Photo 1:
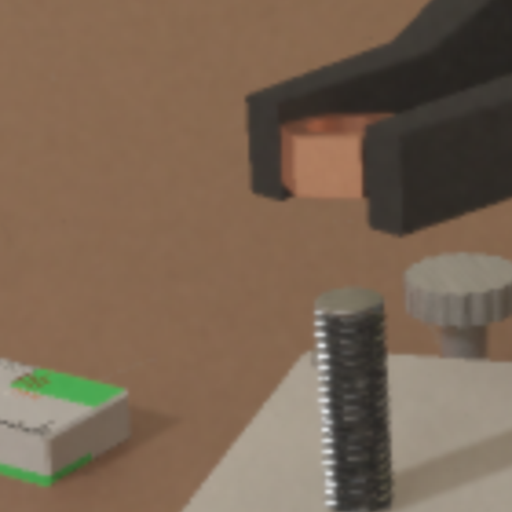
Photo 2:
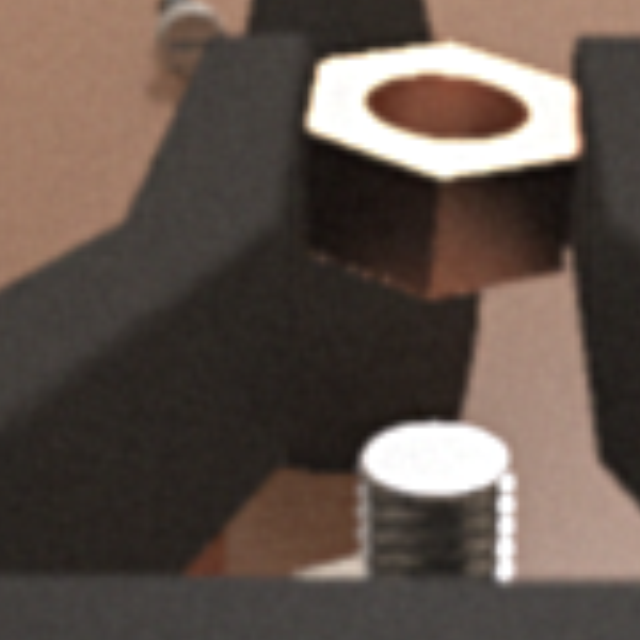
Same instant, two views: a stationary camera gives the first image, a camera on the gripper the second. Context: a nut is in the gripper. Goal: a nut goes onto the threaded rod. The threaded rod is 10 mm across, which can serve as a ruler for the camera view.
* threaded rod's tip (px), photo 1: (349, 299)
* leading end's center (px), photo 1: (347, 186)
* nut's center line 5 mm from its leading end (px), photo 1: (345, 150)
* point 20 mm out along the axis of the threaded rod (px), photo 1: (342, 162)
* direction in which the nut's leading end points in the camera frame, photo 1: [0.07, 0.97, 0.23]
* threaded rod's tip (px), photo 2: (435, 457)
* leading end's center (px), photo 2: (435, 228)
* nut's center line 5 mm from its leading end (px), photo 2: (442, 157)
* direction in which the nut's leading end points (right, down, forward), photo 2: [-0.08, 0.90, 0.42]
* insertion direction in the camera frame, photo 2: [0.00, 0.94, 0.34]
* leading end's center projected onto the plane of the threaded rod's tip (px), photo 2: (434, 462)
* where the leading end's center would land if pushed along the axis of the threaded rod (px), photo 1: (352, 298)
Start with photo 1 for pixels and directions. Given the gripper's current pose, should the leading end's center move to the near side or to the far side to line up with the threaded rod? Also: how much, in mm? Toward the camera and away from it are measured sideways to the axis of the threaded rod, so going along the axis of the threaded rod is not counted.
0 mm
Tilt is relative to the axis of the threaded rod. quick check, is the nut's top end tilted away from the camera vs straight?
yes
